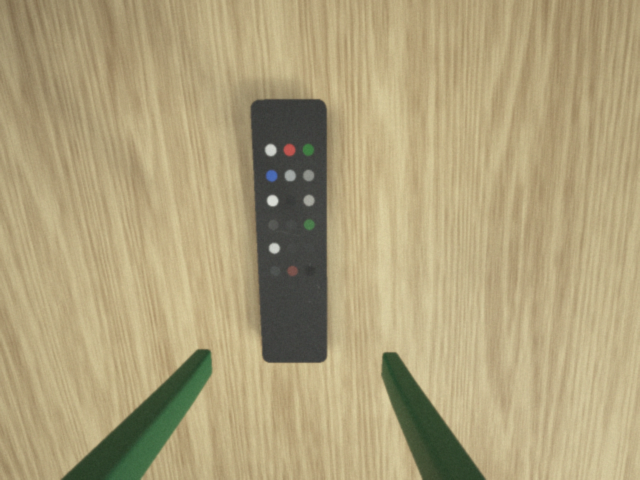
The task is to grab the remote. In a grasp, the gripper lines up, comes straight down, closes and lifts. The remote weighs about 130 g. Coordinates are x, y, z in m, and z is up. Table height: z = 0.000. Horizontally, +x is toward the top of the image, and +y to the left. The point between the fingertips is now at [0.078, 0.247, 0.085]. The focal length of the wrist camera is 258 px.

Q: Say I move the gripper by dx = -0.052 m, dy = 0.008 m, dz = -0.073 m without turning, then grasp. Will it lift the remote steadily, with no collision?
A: No.
